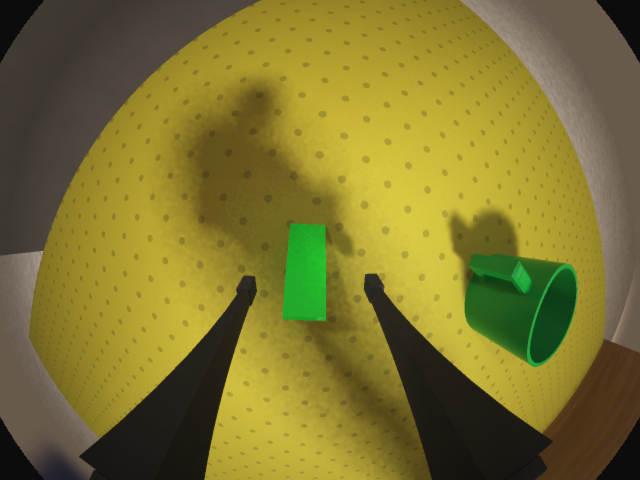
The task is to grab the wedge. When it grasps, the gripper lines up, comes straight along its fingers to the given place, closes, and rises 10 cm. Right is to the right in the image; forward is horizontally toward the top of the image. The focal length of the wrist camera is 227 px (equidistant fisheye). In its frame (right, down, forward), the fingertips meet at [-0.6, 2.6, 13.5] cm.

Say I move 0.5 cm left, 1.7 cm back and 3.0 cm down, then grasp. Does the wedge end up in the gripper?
Yes.

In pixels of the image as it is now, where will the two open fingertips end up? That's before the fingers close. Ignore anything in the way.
[259, 295] and [347, 294]
